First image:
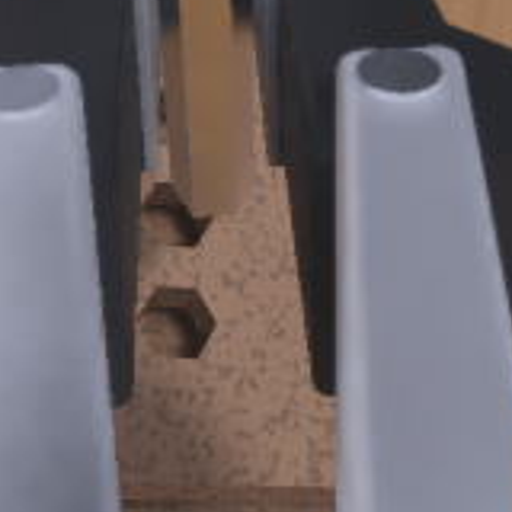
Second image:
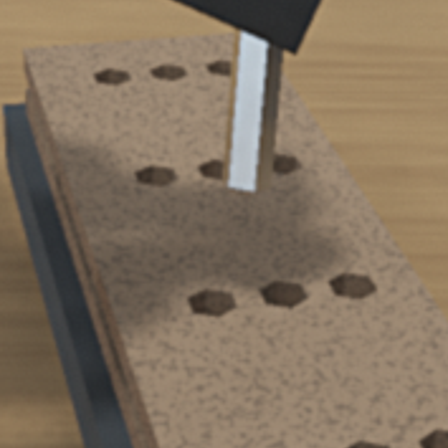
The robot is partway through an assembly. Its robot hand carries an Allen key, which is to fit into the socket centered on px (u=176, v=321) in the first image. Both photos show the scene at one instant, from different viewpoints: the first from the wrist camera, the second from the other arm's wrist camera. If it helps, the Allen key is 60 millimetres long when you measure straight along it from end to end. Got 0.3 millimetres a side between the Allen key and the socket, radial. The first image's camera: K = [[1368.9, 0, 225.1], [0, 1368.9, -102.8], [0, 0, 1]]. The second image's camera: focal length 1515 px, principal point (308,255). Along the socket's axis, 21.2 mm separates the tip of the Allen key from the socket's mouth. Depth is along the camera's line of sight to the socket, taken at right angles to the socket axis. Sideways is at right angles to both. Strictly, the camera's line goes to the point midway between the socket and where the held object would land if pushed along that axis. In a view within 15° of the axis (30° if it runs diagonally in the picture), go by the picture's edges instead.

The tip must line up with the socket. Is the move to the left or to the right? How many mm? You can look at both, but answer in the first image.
2.5 mm right
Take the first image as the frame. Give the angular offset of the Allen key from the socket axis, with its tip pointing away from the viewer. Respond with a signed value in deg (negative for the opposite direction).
0
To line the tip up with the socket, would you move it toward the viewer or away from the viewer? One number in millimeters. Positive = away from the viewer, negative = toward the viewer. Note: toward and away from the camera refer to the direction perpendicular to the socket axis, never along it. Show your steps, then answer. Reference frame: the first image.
The first image: tip at (213,187), socket at (176,321)
The second image: tip at (246,186), socket at (212,302)
Let g be the gap along the axis, d the offset away from the first image's camera, and s the offset to the right in the first image
s ≈ -2.5 mm
In the first image it looks 12.6 mm out along the axis: 0.4 g + 0.92 d + 0.02 s = 12.6
In the second image it looks 18.5 mm out along the axis: 0.83 g - 0.1 d - 0.55 s = 18.5
Solving: g = 21.2 mm, d = 4.5 mm
So: -4.5
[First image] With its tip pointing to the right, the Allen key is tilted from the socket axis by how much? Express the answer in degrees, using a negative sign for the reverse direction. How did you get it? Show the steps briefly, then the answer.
Tip at (213,187)
20 mm back along its center line: (207,59)
If it were straight, that would be at (261,82)
The difference has a component of 58.9 px to the left
At about 11.7 px/mm, that's 58.9 / 11.7 = 5.0 mm
Its top leans asin(5.0 / 20) = 14° that way, so its tip points to the right
So: 14
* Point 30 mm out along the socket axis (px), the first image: (238,197)
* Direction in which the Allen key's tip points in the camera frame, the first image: [0.02, 0.70, 0.71]
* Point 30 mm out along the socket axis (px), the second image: (216,141)
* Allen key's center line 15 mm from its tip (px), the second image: (254,93)
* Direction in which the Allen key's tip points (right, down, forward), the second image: [-0.09, 0.95, 0.30]
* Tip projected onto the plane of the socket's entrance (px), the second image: (242,298)
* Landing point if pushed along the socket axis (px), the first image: (173,274)
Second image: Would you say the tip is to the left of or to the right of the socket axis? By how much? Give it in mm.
5.0 mm right
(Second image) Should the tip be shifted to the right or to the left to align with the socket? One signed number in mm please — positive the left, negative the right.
5.0
